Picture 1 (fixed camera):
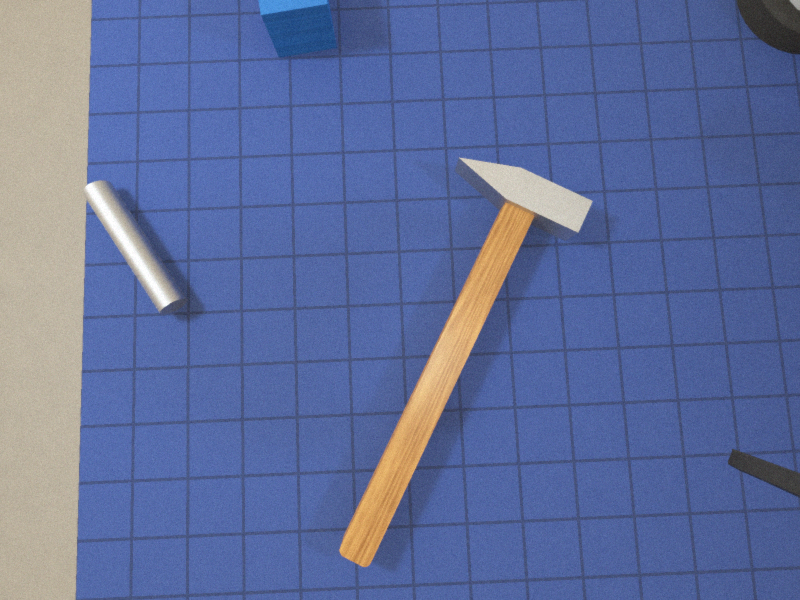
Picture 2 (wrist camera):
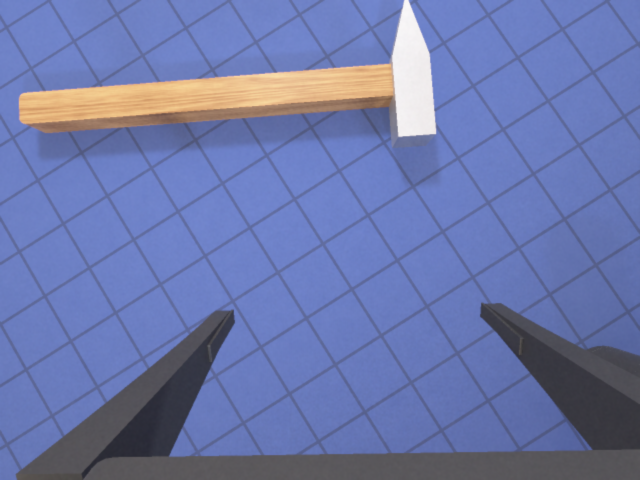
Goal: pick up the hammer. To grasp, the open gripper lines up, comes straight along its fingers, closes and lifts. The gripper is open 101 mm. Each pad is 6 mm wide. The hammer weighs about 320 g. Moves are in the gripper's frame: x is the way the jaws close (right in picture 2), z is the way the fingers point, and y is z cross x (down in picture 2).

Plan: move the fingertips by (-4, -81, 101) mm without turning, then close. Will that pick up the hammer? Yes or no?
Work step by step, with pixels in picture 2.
Open fingertips: (258, 134) and (414, 127)
Their height above the table: 9 mm
Way in: a finger hits the hammer at (420, 130).
Answer: No
